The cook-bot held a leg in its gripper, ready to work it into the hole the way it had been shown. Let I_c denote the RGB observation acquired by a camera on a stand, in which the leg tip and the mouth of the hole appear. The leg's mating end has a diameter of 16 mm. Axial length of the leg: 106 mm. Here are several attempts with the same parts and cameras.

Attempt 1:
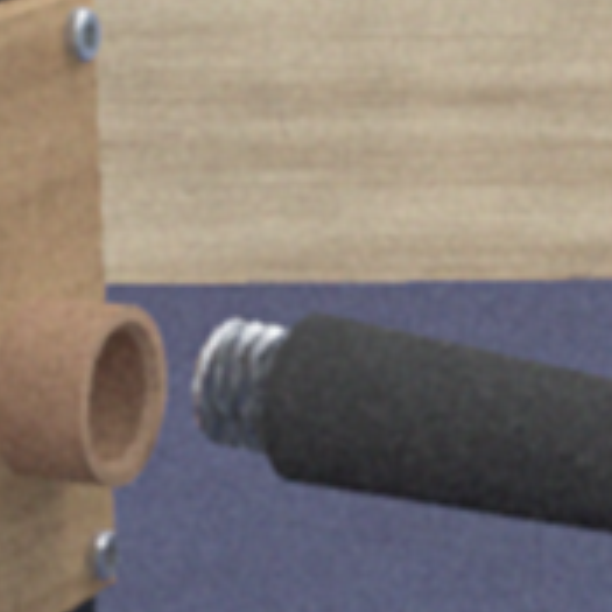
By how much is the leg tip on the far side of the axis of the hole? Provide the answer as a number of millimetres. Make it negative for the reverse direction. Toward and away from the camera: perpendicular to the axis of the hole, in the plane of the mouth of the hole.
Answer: +3.2
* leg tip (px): (224, 382)
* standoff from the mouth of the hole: 11.9 mm

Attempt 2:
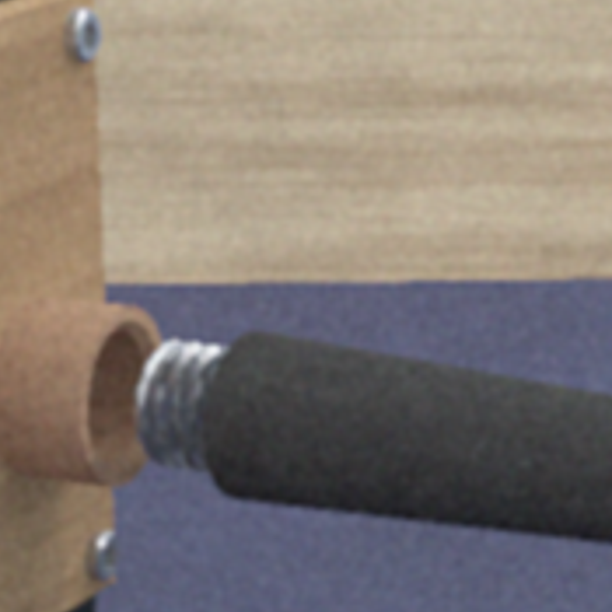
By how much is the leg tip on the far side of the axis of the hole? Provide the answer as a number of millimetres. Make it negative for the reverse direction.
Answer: +2.5
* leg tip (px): (165, 402)
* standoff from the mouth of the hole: 4.5 mm

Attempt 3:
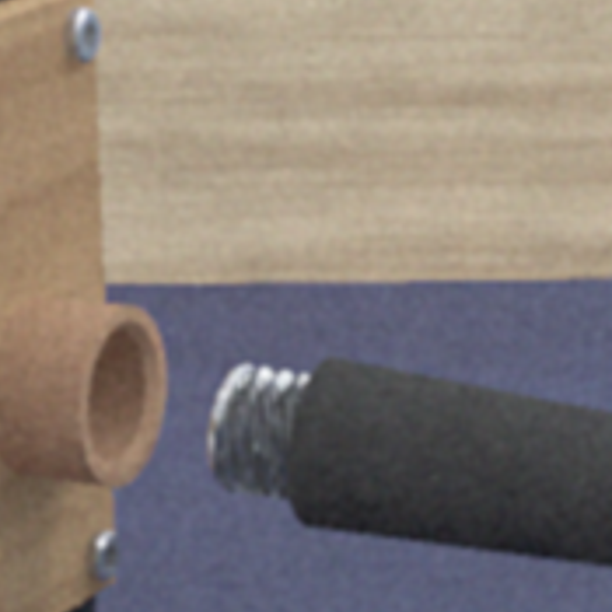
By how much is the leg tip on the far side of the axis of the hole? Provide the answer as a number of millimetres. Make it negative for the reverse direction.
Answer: +1.5
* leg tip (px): (233, 427)
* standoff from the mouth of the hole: 14.6 mm
